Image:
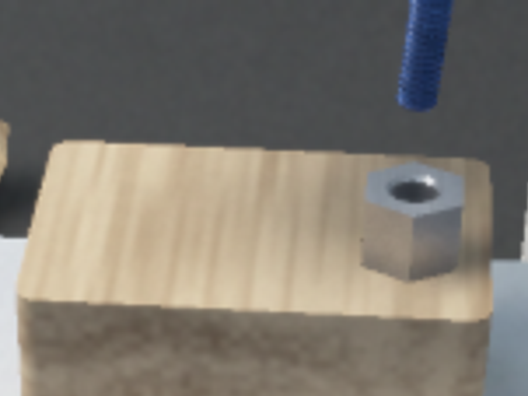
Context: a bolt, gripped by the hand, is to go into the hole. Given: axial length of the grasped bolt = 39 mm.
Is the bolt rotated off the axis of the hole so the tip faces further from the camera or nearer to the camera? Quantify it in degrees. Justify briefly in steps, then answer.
Tip at (416, 101)
10 mm back along its center line: (426, 38)
If it were straight, that would be at (421, 35)
The difference has a component of 1.8 px nearer to the camera
At about 3.13 px/mm, that's 1.8 / 3.13 = 0.6 mm
Its back end leans asin(0.6 / 10) = 3° that way, so its tip points further from the camera
Answer: 3 degrees further
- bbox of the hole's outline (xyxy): [390, 177, 438, 200]
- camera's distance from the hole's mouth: 35.2 cm
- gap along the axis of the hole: 13.7 mm
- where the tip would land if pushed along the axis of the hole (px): (410, 188)
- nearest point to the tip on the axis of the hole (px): (421, 102)
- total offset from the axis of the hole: 0.7 mm
